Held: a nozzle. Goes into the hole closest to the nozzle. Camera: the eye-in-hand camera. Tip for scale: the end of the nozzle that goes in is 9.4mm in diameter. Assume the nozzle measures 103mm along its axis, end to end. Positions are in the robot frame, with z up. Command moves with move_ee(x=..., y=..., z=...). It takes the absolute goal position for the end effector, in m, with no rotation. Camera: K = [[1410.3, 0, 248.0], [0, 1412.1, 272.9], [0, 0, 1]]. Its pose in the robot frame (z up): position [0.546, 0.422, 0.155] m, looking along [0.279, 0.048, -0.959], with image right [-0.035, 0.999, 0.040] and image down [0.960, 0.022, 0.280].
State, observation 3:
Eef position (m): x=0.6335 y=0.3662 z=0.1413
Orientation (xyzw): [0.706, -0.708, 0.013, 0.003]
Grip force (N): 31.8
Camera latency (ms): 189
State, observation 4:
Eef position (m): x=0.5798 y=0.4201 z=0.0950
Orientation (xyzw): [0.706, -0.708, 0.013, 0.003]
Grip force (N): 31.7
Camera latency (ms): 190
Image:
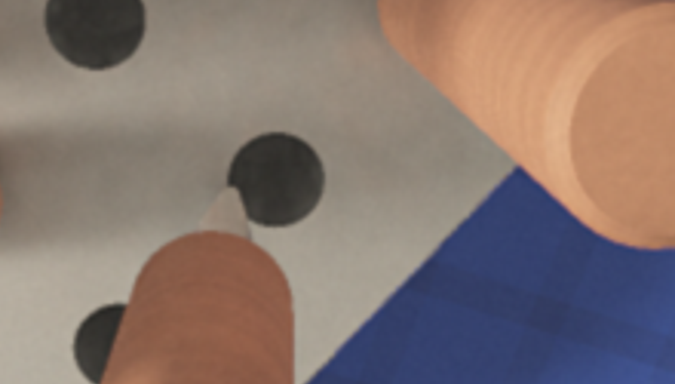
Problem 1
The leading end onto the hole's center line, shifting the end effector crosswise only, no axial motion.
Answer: move_ee(x=0.5781, y=0.4248, z=0.0950)

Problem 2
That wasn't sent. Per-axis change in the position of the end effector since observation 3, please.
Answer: x=-0.0537 y=0.0539 z=-0.0463
